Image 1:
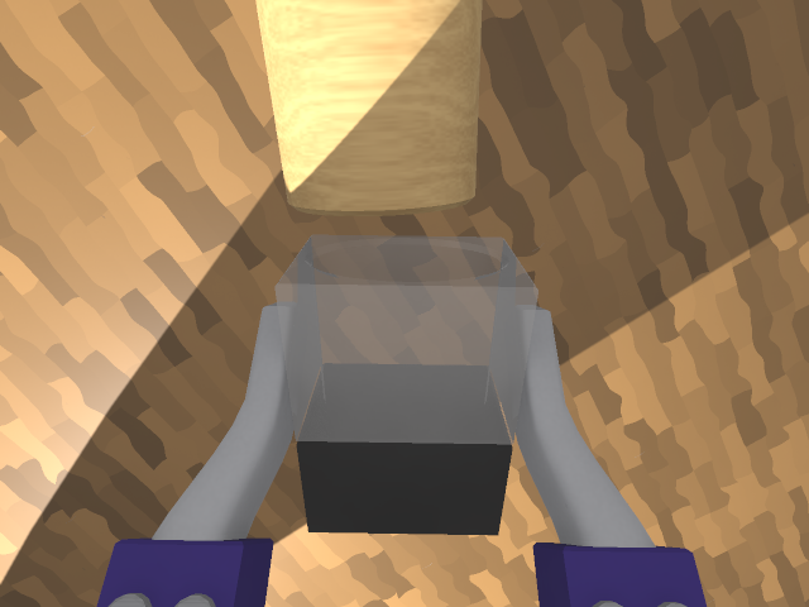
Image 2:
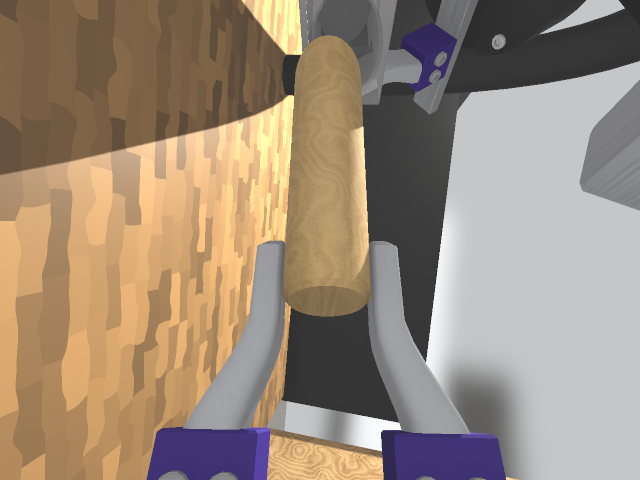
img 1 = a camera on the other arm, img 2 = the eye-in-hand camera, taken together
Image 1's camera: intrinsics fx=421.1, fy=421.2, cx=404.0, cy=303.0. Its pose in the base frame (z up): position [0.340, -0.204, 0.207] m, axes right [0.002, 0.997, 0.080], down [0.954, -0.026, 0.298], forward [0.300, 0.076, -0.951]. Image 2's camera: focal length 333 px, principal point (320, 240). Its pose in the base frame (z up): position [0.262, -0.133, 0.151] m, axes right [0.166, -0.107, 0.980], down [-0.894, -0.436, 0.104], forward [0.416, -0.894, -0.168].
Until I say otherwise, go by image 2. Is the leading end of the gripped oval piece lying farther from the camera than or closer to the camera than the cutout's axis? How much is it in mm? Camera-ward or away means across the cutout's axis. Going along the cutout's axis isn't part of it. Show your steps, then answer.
Image 2: leading end at (327, 84), cutout at (345, 53)
Image 1: leading end at (382, 203), cutout at (406, 256)
Let g be the gap along the axis, d the offset away from image 2's camera, and s the offset to the right in image 2
s ≈ -5.2 mm
In image 2 it looks 8.0 mm out along the axis: 0.57 g + 0.82 d + 0.03 s = 8.0
In image 1 it looks 9.2 mm out along the axis: 0.94 g - 0.01 d - 0.34 s = 9.2
Solving: g = 8.0 mm, d = 4.4 mm
Final answer: 4.4 mm farther
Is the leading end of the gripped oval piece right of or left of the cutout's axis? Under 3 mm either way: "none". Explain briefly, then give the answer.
Leading end at (327, 84), cutout at (345, 53)
Gap along the axis ≈ 8.0 mm
Pushed straight in, it lands at (328, 66)
Its miss has a component of 17.2 px left
Scale that way ≈ 3.31 px/mm
Offset = 17.2 / 3.31 = 5.2 mm
Final answer: left
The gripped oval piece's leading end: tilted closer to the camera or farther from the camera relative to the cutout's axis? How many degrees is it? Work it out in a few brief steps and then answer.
If it were straight, the gripped oval piece would be seen about 39° from end-on
It's seen about 42° from end-on
Its tail end leans 42 - 39 = 3° farther from the camera, so its leading end points closer to the camera
Final answer: 3° closer
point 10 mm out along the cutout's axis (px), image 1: (407, 198)
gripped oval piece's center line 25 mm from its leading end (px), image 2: (327, 153)
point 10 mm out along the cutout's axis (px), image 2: (345, 76)
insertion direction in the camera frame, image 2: [0.02, -0.90, 0.44]
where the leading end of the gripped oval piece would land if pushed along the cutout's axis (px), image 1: (382, 247)
